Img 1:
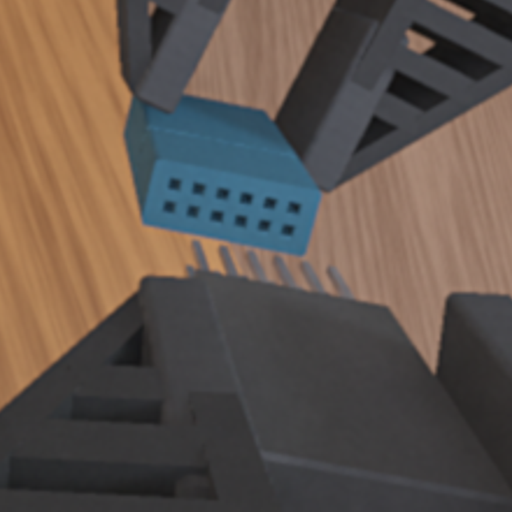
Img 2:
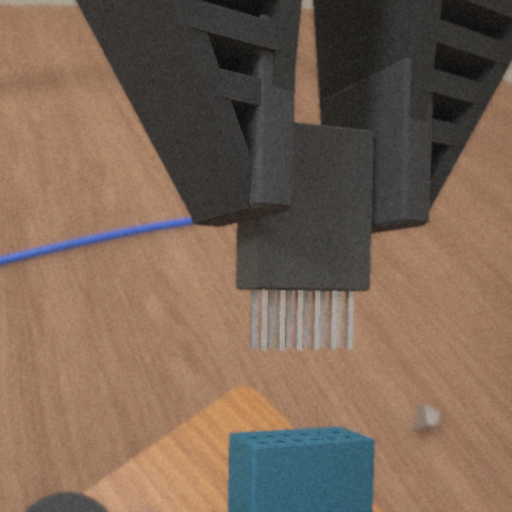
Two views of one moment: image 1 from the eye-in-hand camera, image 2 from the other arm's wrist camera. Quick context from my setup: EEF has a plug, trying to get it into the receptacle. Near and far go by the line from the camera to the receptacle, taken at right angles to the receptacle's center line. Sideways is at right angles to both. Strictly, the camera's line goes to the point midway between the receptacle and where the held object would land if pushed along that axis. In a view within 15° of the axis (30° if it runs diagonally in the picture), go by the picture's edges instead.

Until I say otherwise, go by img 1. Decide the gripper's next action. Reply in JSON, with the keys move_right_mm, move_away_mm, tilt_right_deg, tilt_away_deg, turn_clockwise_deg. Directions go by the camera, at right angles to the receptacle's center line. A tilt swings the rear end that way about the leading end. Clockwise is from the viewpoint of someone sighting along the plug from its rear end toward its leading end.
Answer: {"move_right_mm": -0.1, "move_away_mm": -0.2, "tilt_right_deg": 0, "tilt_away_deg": 0, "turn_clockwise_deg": 0}
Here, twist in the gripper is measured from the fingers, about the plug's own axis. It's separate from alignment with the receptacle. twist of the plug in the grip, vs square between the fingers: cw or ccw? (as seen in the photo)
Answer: cw
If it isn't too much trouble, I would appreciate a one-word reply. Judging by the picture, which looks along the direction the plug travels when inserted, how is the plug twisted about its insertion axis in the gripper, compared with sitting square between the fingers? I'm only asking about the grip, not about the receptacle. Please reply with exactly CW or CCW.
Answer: CW
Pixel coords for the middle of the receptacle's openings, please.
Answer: (231, 208)
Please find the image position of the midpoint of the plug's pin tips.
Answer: (259, 269)
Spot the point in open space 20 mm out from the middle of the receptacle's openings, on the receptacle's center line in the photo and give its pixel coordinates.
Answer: (280, 321)
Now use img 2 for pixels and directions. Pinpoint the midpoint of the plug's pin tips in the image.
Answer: (301, 348)
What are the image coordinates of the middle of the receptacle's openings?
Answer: (300, 436)
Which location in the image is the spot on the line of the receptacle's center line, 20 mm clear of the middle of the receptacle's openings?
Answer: (304, 286)
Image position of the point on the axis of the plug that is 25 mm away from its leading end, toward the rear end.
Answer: (304, 158)
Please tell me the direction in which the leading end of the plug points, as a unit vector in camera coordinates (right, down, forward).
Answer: [-0.01, 1.00, 0.03]
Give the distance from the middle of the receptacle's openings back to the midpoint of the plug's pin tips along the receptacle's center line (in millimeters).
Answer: 12 mm
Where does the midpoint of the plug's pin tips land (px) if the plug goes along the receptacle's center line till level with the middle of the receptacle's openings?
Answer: (299, 436)
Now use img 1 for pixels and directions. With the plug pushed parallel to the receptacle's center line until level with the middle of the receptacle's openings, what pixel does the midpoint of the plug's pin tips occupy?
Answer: (233, 209)
